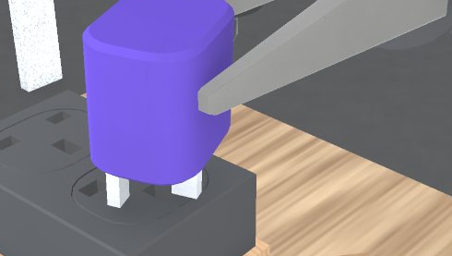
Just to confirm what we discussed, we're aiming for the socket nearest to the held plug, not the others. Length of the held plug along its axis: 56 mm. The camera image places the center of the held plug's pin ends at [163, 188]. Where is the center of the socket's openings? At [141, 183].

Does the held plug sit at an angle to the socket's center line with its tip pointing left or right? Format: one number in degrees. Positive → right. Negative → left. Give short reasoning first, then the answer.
Tip at [163, 188]
50 mm back along its center line: [161, 38]
If it were straight, that would be at [155, 35]
The difference has a component of 6.1 px right
At about 3.71 px/mm, that's 6.1 / 3.71 = 1.6 mm
Its back end leans asin(1.6 / 50) = 2° that way, so its tip points left
So: -2
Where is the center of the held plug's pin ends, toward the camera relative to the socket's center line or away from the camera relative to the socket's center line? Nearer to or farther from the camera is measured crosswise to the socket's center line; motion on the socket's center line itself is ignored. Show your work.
Tip at [163, 188], socket at [141, 183]
Gap along the axis ≈ 1.0 mm
Pushed straight in, it lands at [163, 191]
Its miss has a component of 9.1 px toward the camera
Scale that way ≈ 1.83 px/mm
Offset = 9.1 / 1.83 = 5.0 mm
So: toward
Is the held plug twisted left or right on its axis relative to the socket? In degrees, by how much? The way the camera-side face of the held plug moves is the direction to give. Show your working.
Across its tip, its midline runs from [128, 180] to [199, 196]
Matched to the socket, that would run from [136, 173] to [191, 203]
So it's rolled about 21° right
So: right, 21°
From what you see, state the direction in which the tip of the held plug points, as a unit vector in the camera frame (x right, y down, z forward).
[-0.06, 0.84, 0.53]
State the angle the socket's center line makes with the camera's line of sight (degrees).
57°
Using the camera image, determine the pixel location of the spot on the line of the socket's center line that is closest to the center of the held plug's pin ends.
[141, 180]
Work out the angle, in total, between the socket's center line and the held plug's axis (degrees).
3°
